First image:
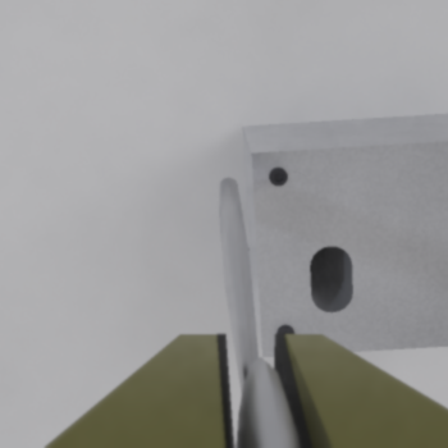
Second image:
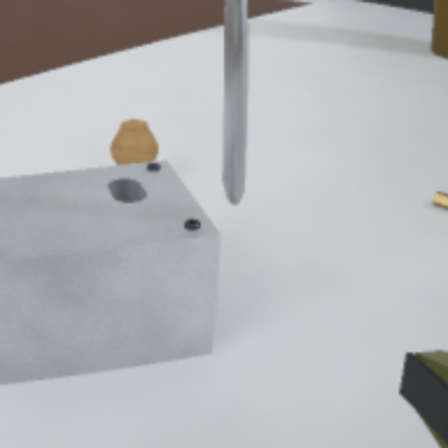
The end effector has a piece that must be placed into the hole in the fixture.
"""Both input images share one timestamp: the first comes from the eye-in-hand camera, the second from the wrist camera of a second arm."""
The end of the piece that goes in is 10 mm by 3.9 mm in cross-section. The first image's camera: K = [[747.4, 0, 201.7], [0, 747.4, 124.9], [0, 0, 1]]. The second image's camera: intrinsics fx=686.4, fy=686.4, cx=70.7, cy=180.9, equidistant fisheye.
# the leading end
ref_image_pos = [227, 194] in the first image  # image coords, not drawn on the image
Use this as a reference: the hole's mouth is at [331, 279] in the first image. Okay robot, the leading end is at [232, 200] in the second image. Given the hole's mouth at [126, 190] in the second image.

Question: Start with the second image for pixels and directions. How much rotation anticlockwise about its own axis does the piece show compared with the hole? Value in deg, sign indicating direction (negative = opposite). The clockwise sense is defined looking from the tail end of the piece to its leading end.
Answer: -4
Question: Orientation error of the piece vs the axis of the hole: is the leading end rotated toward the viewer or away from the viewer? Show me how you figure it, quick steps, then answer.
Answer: Leading end at [232, 200]
30 mm back along its center line: [235, 82]
If it were straight, that would be at [238, 84]
The difference has a component of 2.0 px away from the viewer
At about 1.25 px/mm, that's 2.0 / 1.25 = 1.6 mm
Its tail end leans asin(1.6 / 30) = 3° that way, so its leading end points toward the viewer
=> Toward
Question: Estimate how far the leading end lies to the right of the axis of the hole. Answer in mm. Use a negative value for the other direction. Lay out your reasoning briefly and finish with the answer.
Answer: Leading end at [232, 200], hole at [126, 190]
Gap along the axis ≈ 4.6 mm
Pushed straight in, it lands at [231, 216]
Its miss has a component of 105.6 px to the right
Scale that way ≈ 3.81 px/mm
Offset = 105.6 / 3.81 = 27.7 mm
=> 27.7
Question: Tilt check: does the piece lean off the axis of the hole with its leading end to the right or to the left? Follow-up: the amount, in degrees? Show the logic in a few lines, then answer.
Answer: Leading end at [232, 200]
30 mm back along its center line: [235, 82]
If it were straight, that would be at [238, 84]
The difference has a component of 2.2 px to the left
At about 4.23 px/mm, that's 2.2 / 4.23 = 0.5 mm
Its tail end leans asin(0.5 / 30) = 1° that way, so its leading end points to the right
=> 1° right
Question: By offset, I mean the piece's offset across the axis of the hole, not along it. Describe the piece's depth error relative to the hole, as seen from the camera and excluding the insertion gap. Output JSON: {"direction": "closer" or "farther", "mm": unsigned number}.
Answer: {"direction": "closer", "mm": 14.4}
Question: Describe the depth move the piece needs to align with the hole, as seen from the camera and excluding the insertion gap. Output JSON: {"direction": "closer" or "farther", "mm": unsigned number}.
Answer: {"direction": "farther", "mm": 14.4}
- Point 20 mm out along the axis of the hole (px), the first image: [348, 316]
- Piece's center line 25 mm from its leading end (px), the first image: [232, 236]
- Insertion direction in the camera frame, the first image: [0.00, -0.16, 0.99]
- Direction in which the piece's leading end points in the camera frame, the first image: [0.00, -0.21, 0.98]
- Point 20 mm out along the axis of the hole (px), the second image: [125, 121]
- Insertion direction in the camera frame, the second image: [0.05, 0.91, 0.41]
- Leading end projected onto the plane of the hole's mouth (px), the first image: [227, 189]
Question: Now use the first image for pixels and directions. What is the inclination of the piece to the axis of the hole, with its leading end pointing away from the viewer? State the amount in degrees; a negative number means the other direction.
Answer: -3
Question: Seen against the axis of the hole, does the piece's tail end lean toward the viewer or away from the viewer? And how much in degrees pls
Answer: 3° away
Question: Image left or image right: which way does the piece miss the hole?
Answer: Image left
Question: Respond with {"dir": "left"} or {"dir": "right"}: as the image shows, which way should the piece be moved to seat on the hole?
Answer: {"dir": "right"}
